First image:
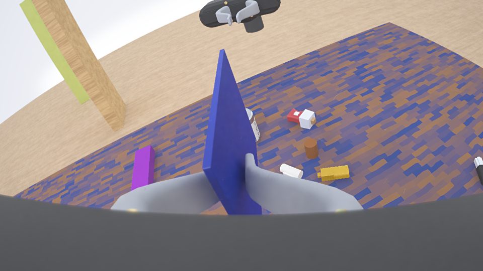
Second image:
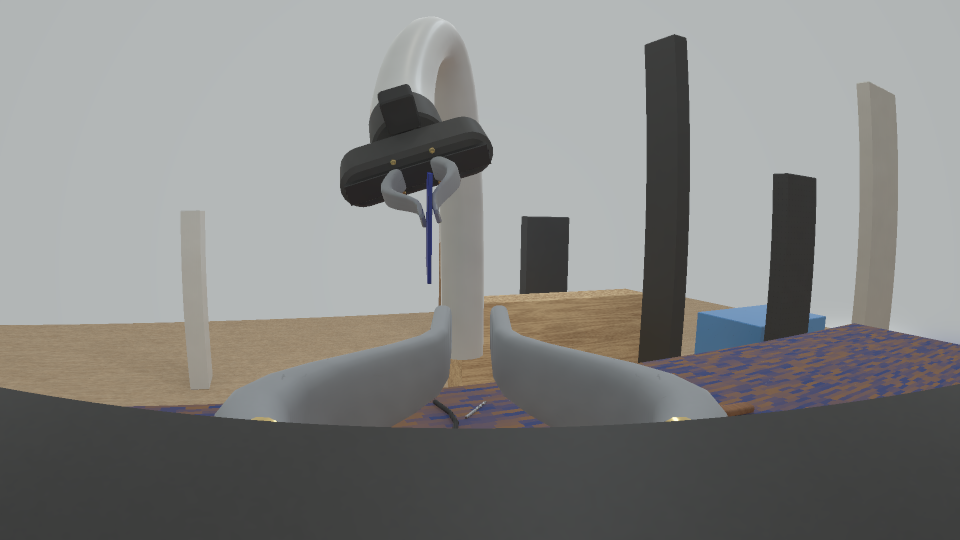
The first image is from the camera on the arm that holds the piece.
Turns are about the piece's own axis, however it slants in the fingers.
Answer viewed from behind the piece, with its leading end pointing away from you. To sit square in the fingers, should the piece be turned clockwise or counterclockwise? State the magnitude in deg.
Clockwise, 17.5°
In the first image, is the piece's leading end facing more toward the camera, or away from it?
Away
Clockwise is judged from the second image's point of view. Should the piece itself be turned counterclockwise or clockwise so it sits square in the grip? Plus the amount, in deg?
Counterclockwise, 17.5°
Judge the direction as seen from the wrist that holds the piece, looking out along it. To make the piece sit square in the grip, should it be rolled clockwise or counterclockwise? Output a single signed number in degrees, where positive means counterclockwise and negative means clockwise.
-17.5
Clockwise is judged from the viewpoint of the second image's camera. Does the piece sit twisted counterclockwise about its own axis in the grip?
No
